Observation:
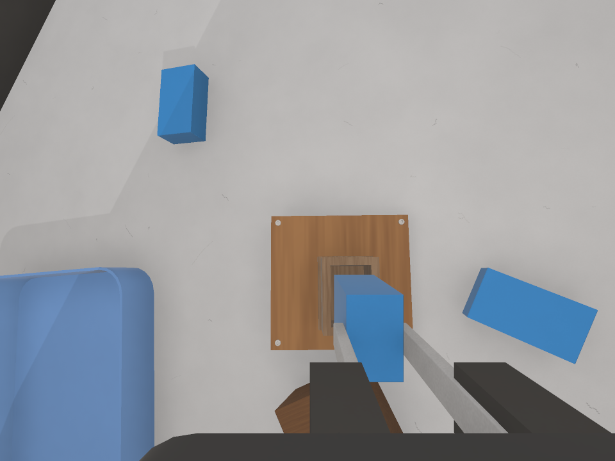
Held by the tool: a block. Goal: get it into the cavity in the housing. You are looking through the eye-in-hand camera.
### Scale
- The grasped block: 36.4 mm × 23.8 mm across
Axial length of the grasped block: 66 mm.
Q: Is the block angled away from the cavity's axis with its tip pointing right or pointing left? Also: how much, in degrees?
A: 0°
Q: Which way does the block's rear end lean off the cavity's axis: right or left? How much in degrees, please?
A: 0°
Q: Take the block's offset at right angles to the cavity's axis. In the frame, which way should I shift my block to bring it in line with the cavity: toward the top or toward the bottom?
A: top
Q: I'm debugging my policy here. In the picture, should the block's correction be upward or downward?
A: Upward
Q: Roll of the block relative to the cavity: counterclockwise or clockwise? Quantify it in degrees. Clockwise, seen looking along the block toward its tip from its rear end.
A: 0°
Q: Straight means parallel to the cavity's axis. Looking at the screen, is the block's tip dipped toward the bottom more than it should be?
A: No
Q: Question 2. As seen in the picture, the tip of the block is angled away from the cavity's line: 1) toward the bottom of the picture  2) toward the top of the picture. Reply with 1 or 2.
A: 2
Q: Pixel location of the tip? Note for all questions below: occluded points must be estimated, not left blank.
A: (353, 304)
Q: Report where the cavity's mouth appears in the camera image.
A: (351, 295)
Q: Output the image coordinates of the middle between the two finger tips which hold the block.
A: (369, 333)
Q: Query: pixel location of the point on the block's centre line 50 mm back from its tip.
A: (368, 328)
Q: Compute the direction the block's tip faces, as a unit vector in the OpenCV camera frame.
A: [0.00, 0.00, 1.00]
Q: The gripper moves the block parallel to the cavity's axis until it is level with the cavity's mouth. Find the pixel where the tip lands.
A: (351, 303)
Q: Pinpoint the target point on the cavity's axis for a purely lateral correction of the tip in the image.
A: (353, 296)
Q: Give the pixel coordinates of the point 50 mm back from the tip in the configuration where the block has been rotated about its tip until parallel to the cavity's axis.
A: (367, 314)
